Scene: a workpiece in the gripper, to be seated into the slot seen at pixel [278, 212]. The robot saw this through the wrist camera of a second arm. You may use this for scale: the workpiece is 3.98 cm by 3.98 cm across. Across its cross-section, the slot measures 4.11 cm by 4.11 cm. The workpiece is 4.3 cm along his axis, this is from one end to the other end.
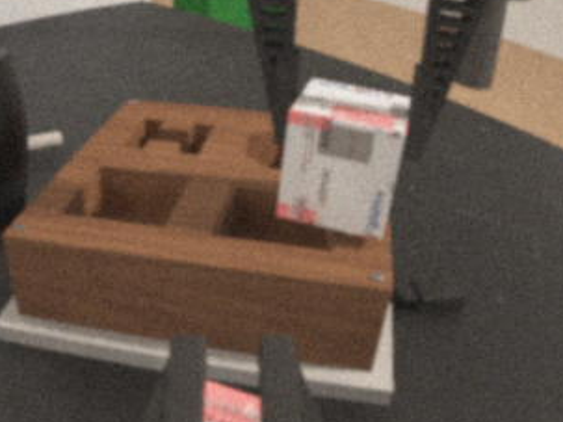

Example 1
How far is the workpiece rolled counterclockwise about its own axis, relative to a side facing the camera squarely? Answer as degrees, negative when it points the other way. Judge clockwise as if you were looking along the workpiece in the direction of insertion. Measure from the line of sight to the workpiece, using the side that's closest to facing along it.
-4
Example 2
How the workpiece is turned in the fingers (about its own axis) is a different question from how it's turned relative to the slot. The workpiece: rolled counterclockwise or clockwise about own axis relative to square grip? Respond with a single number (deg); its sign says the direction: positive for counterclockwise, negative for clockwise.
-7
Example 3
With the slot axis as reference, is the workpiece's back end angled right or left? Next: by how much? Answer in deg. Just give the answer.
right, 2°
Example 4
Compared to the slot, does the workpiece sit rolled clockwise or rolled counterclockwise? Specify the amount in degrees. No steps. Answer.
clockwise, 7°
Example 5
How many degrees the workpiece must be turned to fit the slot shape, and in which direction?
7° counterclockwise
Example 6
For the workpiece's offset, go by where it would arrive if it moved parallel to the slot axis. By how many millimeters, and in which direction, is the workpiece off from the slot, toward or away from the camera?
4.1 mm away from the camera
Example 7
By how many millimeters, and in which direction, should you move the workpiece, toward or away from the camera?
4.1 mm toward the camera
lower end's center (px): [336, 204]
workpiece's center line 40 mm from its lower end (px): [353, 110]
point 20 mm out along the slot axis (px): [282, 167]
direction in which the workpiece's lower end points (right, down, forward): [-0.07, 0.81, 0.59]
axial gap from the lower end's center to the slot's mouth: 0.47 cm
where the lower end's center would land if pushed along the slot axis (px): [335, 214]
